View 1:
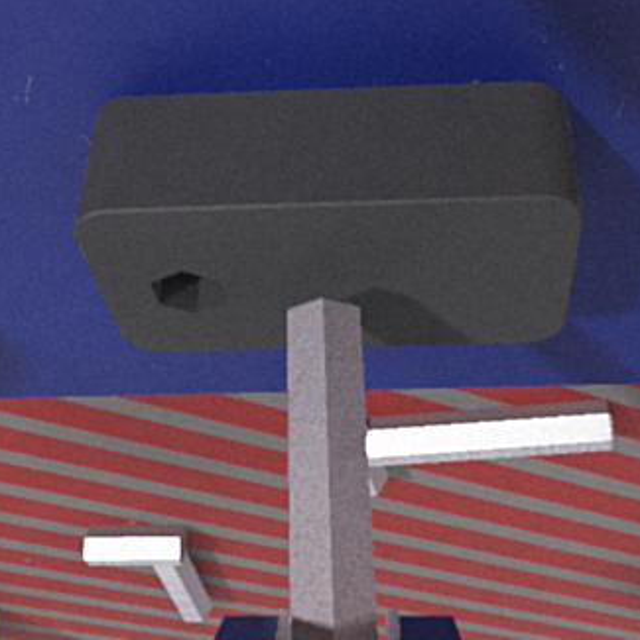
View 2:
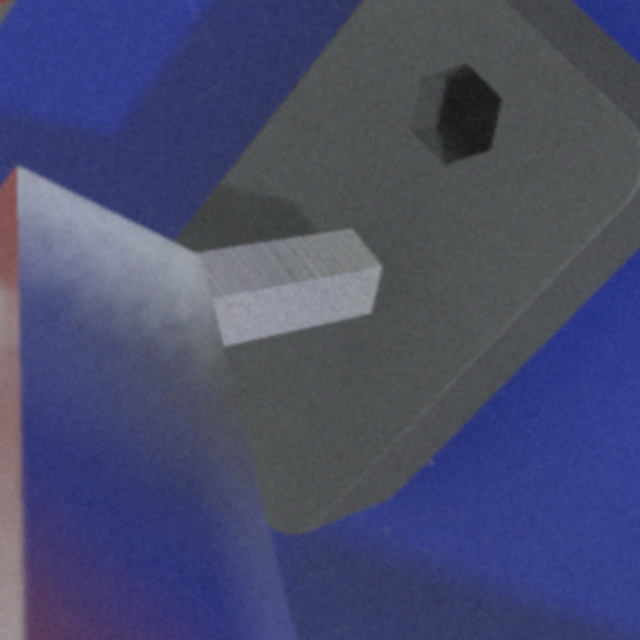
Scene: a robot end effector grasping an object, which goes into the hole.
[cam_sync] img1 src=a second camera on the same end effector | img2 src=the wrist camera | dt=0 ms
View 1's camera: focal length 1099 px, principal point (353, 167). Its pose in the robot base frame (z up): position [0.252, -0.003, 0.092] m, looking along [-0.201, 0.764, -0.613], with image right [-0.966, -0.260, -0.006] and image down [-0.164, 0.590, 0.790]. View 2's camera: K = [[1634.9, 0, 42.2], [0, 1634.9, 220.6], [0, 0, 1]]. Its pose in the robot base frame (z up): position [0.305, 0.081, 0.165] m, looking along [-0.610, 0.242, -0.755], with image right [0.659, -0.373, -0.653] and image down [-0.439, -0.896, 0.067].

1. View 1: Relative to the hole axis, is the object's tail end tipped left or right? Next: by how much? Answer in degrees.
3 deg right
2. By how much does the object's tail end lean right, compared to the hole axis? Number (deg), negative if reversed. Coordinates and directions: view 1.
3
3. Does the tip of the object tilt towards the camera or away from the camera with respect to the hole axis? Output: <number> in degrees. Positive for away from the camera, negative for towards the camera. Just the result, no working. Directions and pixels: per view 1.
-1
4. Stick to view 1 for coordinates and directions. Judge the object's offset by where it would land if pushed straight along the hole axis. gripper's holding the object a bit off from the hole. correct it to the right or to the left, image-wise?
to the left
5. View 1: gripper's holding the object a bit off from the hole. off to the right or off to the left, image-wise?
to the right
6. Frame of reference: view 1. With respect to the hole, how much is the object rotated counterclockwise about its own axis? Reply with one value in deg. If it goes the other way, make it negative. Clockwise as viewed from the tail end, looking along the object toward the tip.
-3
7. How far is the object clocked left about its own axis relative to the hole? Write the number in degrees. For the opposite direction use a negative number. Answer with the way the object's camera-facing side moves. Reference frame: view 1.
-3
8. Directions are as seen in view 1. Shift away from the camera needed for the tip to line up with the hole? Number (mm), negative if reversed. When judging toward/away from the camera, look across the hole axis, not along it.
6.9
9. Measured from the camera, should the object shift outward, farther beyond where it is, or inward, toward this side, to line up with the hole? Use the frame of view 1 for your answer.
Outward
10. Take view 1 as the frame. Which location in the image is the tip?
(323, 314)
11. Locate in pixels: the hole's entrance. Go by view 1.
(189, 292)
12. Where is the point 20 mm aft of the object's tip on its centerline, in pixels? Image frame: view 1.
(329, 486)
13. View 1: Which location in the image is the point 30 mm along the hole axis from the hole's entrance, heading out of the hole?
(161, 541)
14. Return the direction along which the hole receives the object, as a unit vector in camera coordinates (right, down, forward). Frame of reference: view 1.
[0.01, -0.79, 0.61]
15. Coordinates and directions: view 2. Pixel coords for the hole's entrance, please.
(455, 114)
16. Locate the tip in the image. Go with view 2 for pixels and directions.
(344, 274)
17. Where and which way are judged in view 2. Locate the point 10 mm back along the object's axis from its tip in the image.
(282, 286)
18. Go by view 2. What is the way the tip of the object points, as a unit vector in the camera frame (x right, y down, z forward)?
[0.69, -0.08, 0.72]
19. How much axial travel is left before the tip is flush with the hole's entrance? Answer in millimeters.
5.8 mm
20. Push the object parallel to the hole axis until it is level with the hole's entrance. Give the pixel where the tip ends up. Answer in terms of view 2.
(375, 269)
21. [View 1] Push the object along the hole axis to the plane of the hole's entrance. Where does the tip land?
(325, 270)
